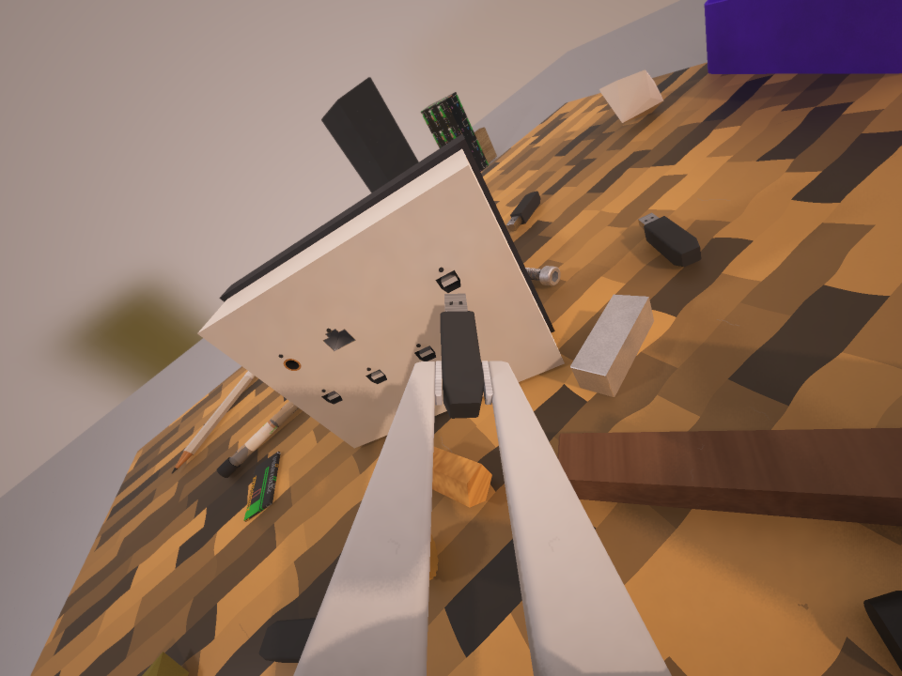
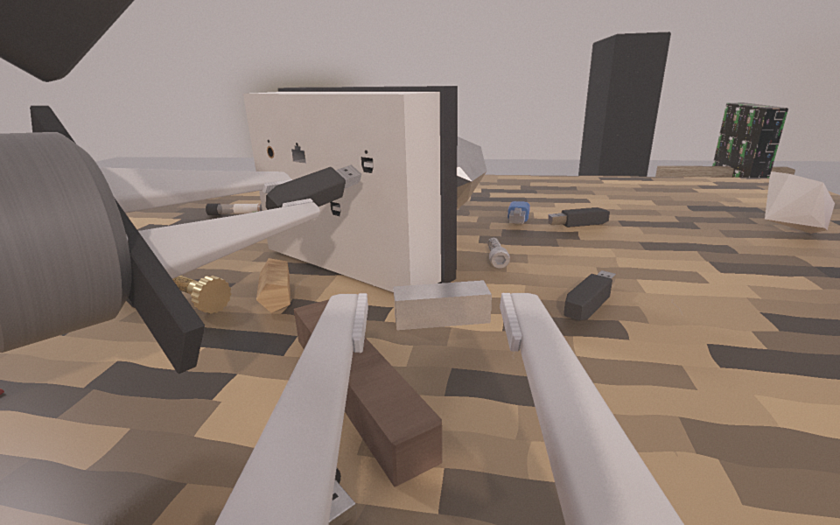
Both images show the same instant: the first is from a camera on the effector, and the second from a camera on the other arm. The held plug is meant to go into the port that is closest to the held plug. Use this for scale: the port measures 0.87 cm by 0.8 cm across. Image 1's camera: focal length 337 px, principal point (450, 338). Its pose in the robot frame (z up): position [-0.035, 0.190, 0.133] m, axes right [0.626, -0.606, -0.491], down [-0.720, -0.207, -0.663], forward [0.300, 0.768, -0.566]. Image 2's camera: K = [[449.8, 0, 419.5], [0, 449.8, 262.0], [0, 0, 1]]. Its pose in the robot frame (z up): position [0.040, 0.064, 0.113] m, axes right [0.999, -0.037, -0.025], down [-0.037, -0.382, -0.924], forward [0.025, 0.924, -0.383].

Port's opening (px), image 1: (449, 282)
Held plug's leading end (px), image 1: (454, 300)
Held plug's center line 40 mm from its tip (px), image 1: (462, 385)
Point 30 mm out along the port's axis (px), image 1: (453, 327)
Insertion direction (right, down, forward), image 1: [-0.05, -0.63, 0.78]
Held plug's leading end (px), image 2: (355, 174)
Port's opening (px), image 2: (367, 165)
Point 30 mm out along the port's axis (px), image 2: (321, 175)
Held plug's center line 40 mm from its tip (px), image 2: (288, 200)
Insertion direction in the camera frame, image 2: [0.62, -0.31, 0.72]
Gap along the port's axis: 8.5 mm
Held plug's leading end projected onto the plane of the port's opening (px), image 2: (367, 171)
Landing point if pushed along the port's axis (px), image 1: (453, 289)

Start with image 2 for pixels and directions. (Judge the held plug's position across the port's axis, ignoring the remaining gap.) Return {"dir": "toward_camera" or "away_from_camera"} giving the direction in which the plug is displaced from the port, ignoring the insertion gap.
{"dir": "away_from_camera"}

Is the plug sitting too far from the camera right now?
Yes

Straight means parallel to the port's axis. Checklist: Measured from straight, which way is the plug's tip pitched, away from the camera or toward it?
The tip is pitched 6° toward the camera.

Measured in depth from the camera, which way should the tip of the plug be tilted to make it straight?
Away from the camera

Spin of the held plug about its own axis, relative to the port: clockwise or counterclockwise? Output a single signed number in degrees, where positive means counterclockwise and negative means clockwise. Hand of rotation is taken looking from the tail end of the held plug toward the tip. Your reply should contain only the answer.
-30

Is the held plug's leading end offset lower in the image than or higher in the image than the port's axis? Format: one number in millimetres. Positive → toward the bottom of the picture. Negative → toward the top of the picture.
3.3

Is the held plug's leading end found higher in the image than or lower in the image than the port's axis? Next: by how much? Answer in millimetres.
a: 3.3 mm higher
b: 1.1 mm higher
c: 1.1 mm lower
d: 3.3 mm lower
d

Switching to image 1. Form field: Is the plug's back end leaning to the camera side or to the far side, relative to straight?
The back end leans 8° to the far side.

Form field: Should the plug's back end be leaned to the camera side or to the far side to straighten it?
The back end should be leaned 8° to the camera side.
